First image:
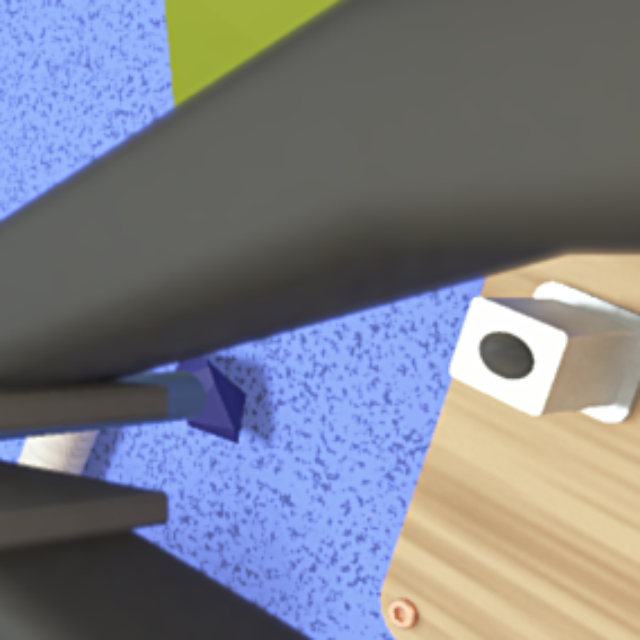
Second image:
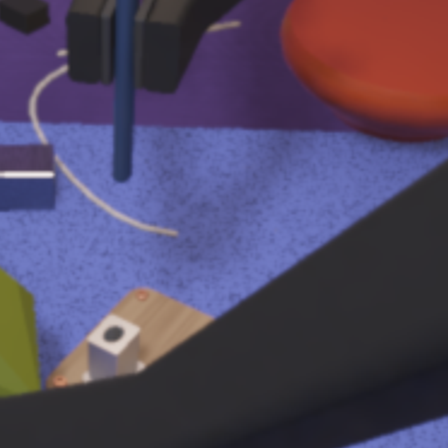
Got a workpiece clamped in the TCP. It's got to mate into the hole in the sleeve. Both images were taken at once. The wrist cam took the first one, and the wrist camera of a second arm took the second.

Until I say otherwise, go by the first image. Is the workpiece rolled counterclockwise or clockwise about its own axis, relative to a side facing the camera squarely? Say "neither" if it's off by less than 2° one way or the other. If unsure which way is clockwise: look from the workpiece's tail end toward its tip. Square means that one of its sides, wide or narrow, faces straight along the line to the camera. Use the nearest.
clockwise
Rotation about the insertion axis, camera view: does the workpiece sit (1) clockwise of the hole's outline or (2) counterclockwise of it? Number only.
2
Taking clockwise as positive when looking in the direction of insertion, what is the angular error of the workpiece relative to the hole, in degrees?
-21°
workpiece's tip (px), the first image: (180, 395)
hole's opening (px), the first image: (505, 355)
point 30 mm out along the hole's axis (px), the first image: (364, 363)
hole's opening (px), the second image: (113, 334)
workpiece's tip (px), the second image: (122, 174)
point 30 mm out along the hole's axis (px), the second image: (113, 263)
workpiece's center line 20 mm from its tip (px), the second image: (124, 110)
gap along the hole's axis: 61.9 mm
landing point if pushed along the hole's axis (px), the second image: (120, 333)
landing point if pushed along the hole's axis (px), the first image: (510, 372)
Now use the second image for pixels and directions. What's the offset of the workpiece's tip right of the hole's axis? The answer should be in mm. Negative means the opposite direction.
2.3
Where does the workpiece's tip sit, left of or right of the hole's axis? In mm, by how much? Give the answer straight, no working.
2.3 mm right
